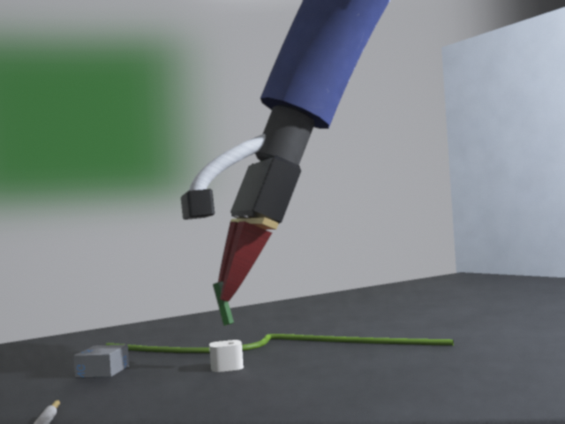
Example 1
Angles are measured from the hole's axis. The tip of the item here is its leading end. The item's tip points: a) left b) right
b

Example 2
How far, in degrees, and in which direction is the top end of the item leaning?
11° to the left

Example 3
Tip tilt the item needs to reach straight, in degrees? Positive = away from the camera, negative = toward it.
+11°

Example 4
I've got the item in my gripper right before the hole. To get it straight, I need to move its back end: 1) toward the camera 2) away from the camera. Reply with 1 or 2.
1
